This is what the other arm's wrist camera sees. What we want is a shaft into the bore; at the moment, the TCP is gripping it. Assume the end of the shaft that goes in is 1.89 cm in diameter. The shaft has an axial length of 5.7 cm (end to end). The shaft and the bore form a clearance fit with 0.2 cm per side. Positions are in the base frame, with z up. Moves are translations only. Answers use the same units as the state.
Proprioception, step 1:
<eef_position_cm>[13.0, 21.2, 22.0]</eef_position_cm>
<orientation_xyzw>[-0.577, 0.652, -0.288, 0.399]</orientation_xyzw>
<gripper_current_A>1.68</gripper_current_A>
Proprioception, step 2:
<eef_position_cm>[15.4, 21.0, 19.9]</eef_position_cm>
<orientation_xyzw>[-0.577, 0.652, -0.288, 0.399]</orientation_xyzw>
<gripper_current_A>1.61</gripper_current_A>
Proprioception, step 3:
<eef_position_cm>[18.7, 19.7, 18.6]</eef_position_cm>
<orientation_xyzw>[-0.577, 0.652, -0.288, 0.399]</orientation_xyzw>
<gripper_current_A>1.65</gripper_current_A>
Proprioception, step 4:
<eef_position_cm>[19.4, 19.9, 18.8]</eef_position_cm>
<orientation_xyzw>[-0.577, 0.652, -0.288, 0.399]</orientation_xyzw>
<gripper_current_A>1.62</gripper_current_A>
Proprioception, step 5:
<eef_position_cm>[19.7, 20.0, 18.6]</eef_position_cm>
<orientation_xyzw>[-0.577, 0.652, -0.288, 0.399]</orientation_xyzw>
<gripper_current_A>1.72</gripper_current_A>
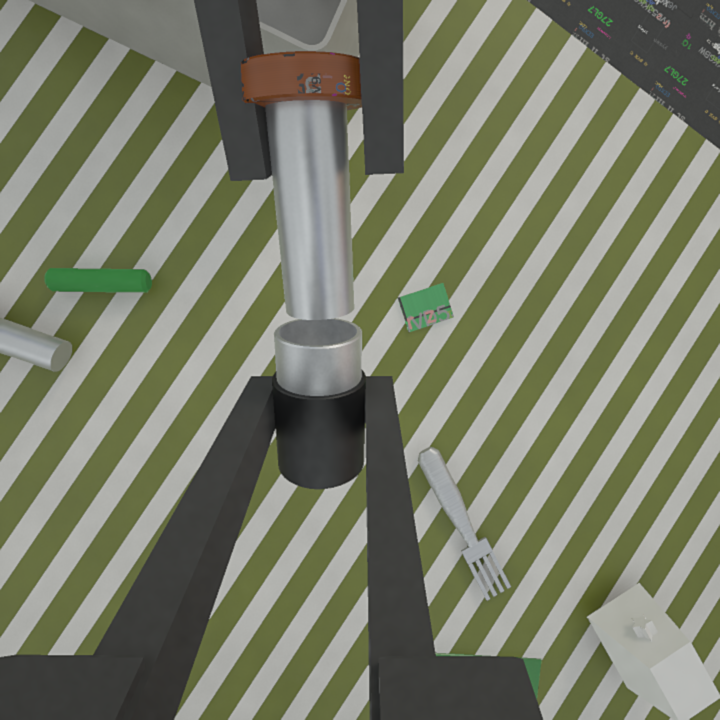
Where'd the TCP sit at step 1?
[13.0, 21.2, 22.0]
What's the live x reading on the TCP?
19.7
